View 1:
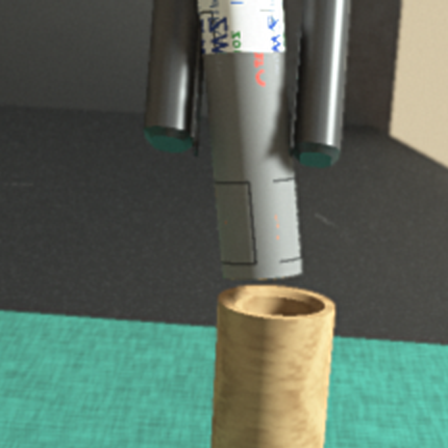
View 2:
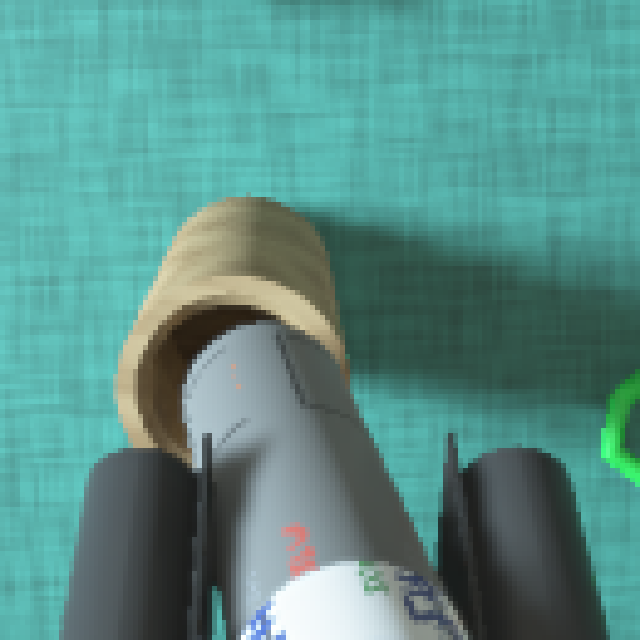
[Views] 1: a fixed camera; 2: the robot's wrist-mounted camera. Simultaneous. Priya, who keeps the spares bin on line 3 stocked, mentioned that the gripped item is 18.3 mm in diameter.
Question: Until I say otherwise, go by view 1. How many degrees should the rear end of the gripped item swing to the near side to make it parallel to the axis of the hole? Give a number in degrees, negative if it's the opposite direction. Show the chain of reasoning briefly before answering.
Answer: If it were straight, the gripped item would be seen about 75° from end-on
It's seen about 83° from end-on
Its rear end leans 83 - 75 = 8° to the far side, so its leading end points to the near side
Final answer: +8
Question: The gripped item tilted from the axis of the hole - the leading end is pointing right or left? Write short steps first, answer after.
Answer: Leading end at (262, 275)
50 mm back along its center line: (243, 55)
If it were straight, that would be at (276, 57)
The difference has a component of 33.1 px left
At about 4.53 px/mm, that's 33.1 / 4.53 = 7.3 mm
Its rear end leans asin(7.3 / 50) = 8° that way, so its leading end points right
Final answer: right
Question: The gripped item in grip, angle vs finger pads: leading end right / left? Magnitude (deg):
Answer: right, 8°
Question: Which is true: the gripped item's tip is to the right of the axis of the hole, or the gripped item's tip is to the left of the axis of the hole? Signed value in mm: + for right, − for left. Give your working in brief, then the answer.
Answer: Leading end at (262, 275), hole at (276, 301)
Gap along the axis ≈ 6.4 mm
Pushed straight in, it lands at (260, 301)
Its miss has a component of 16.0 px left
Scale that way ≈ 4.27 px/mm
Offset = 16.0 / 4.27 = 3.7 mm
Final answer: -3.7
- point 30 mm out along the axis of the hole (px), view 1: (285, 176)
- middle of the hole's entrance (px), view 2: (232, 389)
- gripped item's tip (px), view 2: (263, 396)
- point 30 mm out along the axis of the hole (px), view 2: (221, 476)
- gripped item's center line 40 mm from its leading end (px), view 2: (327, 591)
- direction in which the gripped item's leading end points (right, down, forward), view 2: [-0.16, -0.31, 0.94]
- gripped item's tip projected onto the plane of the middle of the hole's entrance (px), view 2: (264, 381)
